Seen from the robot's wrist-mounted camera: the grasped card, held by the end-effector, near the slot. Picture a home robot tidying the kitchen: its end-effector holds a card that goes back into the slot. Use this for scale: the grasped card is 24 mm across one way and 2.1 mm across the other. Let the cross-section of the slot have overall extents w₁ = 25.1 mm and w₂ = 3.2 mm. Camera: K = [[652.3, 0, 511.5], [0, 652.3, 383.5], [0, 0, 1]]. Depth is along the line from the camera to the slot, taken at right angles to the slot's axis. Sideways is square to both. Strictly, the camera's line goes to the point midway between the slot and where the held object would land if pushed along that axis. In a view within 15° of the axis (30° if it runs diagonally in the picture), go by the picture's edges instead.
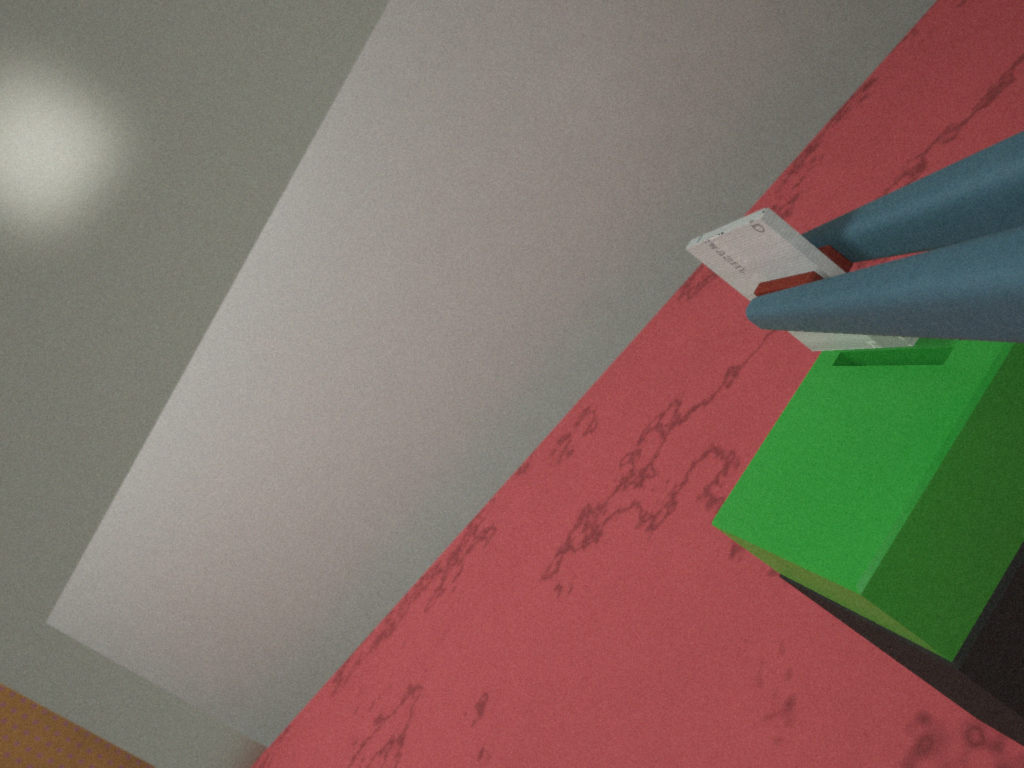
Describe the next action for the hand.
Move the card 1 mm up in the image and 2 mm towards the camera. Then slide it straight in.
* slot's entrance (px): [886, 357]
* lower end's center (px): [861, 344]
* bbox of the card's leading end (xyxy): [813, 335, 921, 351]
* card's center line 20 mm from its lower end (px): [775, 274]
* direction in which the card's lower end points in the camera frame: [0.80, 0.58, 0.16]
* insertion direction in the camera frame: [0.80, 0.58, 0.16]
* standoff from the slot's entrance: 4 mm
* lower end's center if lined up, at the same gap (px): [869, 344]
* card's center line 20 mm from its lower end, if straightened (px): [775, 274]
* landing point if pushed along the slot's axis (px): [877, 357]
